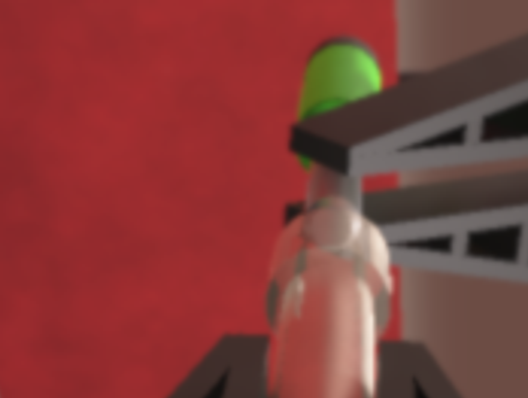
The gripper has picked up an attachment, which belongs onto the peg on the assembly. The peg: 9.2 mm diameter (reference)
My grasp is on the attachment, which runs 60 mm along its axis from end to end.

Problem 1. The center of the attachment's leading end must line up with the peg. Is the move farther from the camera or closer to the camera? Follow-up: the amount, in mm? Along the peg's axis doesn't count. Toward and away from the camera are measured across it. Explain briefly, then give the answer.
Leading end at (330, 262), peg at (331, 226)
Gap along the axis ≈ 24.1 mm
Pushed straight on, it lands at (334, 209)
Its miss has a component of 17.2 px closer to the camera
Scale that way ≈ 6.0 px/mm
Offset = 17.2 / 6.0 = 2.9 mm
So: farther, 2.9 mm
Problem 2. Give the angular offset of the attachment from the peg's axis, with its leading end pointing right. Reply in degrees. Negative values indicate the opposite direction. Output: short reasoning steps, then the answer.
Leading end at (330, 262)
30 mm back along its center line: (324, 349)
If it were straight, that would be at (324, 349)
The difference has a component of 0.0 px right
At about 8.24 px/mm, that's 0.0 / 8.24 = 0.0 mm
Its back end leans asin(0.0 / 30) = 0° that way
So: 0
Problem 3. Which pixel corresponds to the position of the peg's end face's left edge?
(311, 225)
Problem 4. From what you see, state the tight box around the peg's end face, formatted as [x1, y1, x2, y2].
[311, 206, 352, 246]
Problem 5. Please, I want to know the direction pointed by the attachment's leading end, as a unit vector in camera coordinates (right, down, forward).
[0.04, -0.44, 0.90]
